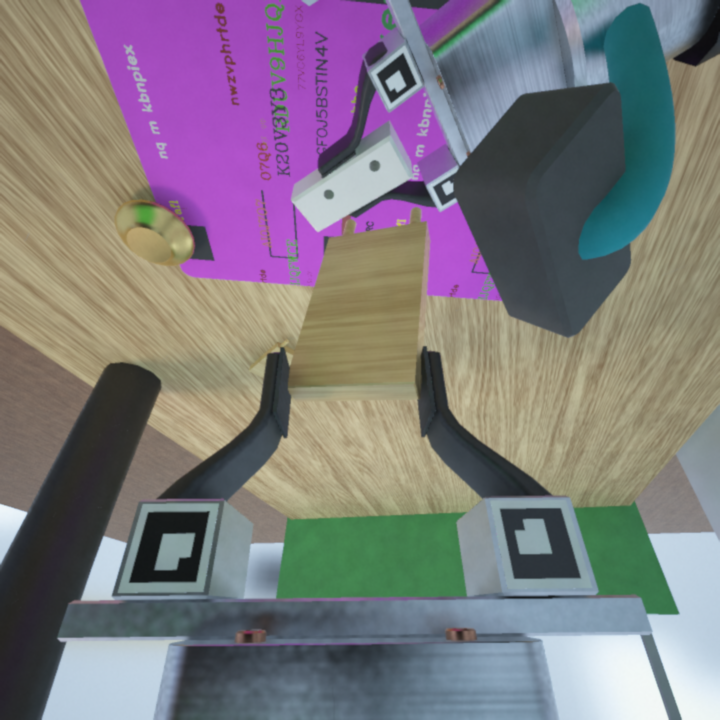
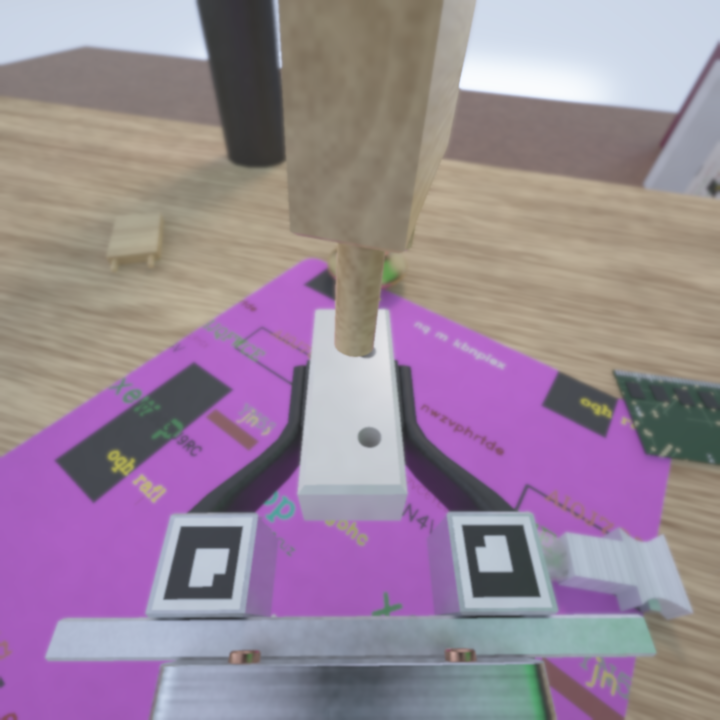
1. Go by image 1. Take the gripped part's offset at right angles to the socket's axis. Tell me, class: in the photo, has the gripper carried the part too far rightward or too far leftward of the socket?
It has carried it too far rightward.

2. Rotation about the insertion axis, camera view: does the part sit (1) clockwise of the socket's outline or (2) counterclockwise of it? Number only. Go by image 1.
1

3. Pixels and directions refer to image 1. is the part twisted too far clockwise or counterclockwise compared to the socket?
clockwise

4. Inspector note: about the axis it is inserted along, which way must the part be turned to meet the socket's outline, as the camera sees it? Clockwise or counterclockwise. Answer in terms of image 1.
counterclockwise

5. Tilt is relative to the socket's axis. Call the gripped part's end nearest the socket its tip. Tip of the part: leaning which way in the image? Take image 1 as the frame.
Right

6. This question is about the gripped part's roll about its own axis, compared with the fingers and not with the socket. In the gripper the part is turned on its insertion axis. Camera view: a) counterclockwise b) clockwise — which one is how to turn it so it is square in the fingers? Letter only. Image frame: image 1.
b

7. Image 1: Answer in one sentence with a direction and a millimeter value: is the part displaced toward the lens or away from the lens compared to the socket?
It is displaced 8.8 mm toward the lens.

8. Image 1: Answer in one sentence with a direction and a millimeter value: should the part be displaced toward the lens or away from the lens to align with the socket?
It should be displaced 8.8 mm away from the lens.
